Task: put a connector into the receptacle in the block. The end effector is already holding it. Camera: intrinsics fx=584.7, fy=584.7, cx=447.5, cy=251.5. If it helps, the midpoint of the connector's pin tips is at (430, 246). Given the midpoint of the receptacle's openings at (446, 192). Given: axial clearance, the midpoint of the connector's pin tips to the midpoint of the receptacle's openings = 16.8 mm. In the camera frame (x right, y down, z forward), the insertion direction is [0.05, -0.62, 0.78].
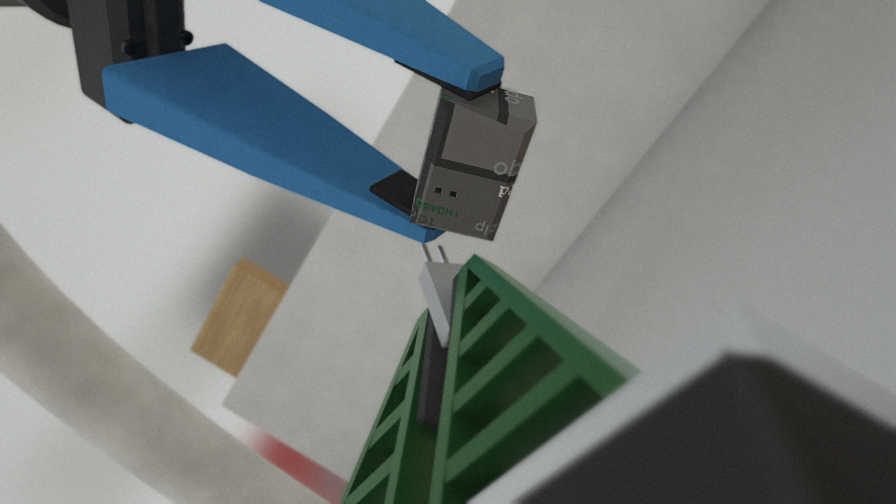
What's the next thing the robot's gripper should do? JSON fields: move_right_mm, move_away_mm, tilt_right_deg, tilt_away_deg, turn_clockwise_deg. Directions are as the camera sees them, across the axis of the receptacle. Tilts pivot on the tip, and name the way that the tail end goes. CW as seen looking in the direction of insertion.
{"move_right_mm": 1.9, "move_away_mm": -2.6, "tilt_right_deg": -19, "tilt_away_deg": -1, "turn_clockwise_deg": -5}
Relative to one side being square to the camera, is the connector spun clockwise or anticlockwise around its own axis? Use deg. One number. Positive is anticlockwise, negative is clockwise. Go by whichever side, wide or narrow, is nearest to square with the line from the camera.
-34
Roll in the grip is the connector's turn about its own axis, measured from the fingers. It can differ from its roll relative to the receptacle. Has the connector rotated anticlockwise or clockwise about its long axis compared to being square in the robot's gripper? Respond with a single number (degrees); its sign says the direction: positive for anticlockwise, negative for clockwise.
13
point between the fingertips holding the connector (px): (454, 293)
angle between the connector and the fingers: 19°
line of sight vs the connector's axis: 42°
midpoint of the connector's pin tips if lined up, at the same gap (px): (441, 237)
